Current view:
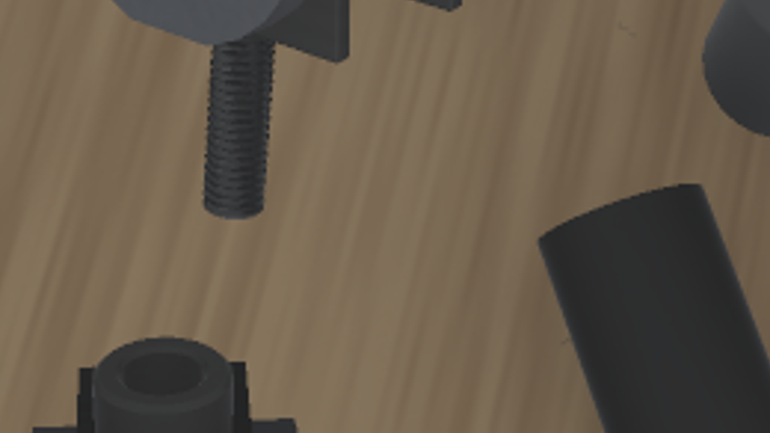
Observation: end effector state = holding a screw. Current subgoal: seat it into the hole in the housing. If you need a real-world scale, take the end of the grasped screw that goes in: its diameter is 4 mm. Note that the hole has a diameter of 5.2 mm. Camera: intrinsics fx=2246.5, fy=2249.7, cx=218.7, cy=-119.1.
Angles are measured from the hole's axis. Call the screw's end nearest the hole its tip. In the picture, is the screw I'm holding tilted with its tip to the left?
Yes

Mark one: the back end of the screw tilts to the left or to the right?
right

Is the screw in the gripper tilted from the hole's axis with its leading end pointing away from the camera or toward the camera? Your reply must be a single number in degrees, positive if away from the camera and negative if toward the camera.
0

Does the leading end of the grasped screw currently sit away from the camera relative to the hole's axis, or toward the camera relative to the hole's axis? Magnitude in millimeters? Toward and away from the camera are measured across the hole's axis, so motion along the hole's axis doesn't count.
6 mm away

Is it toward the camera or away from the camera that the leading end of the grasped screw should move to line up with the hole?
Toward

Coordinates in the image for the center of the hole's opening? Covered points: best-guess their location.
[162, 370]

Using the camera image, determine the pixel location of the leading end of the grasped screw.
[233, 206]

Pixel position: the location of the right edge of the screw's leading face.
[264, 207]

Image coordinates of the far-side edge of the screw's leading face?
[232, 191]

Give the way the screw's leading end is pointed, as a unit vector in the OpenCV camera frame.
[-0.06, 0.95, 0.32]

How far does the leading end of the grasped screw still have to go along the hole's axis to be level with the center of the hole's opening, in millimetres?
8 mm

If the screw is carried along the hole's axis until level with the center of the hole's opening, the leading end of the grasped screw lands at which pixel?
[234, 322]
